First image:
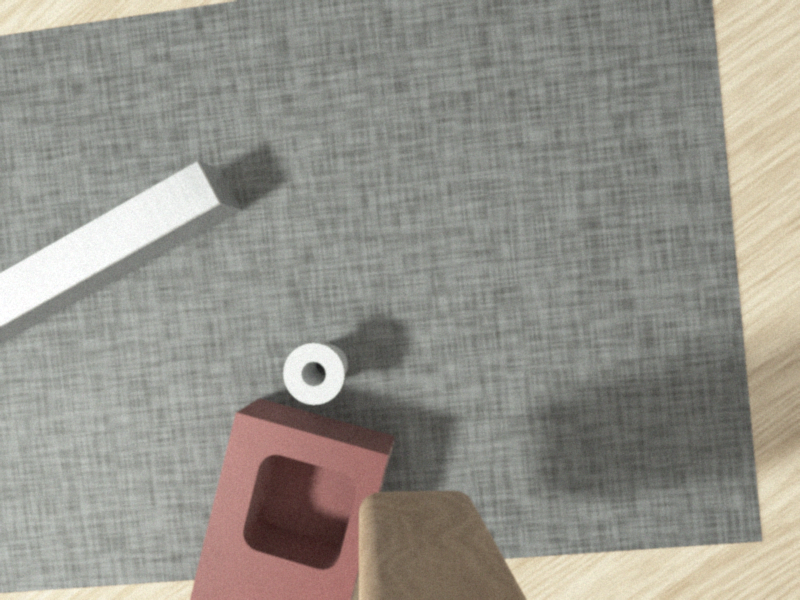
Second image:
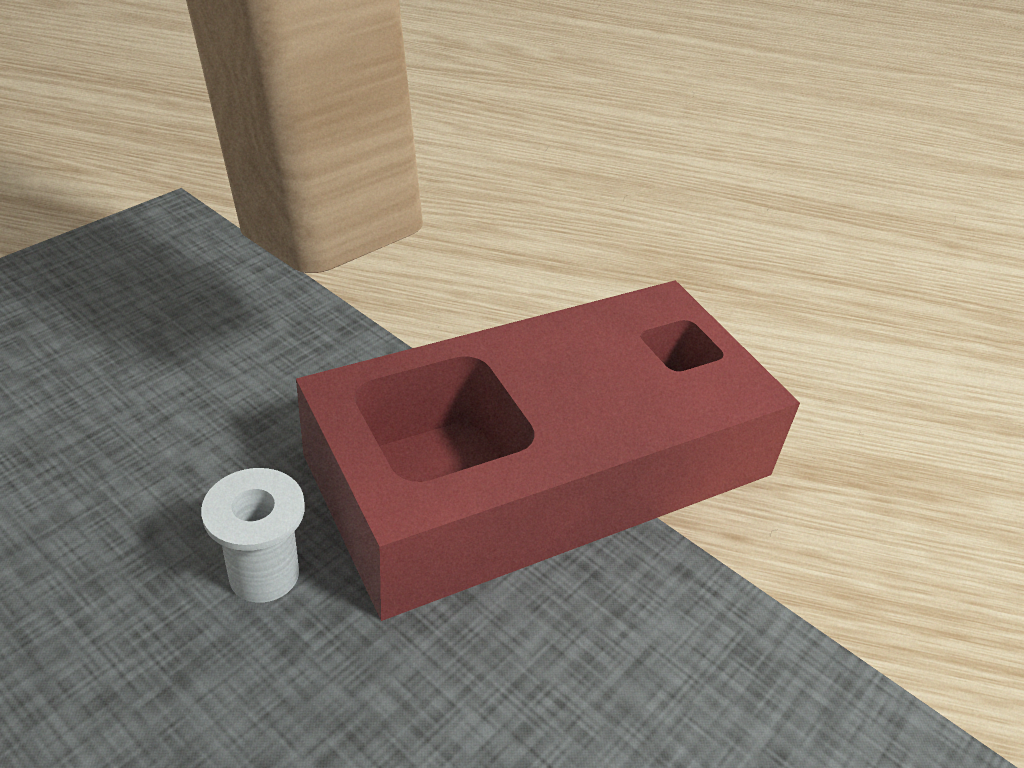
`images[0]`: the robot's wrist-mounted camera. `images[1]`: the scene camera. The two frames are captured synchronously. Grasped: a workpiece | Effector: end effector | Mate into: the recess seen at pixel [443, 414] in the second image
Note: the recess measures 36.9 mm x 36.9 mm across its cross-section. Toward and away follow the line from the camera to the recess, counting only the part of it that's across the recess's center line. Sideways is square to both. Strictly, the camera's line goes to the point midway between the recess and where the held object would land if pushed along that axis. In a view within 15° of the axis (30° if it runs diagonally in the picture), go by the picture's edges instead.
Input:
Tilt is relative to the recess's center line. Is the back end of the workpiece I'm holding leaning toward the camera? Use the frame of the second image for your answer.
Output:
No.
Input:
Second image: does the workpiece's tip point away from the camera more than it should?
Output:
no
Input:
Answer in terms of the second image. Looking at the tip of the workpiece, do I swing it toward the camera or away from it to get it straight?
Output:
Away
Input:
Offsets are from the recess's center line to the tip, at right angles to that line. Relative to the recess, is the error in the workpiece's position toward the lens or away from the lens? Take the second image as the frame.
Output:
Away from the lens
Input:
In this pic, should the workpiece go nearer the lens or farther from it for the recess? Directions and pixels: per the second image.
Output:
Nearer
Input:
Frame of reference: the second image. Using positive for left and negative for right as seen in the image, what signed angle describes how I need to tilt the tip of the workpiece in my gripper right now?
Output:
6°
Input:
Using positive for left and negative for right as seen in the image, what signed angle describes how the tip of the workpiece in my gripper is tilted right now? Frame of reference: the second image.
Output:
-6°
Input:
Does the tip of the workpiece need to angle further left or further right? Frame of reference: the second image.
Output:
Further left
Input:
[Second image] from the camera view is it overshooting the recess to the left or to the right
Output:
to the left
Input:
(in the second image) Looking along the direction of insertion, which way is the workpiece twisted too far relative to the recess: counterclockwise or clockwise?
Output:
counterclockwise
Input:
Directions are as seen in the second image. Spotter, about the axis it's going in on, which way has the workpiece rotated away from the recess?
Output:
Counterclockwise
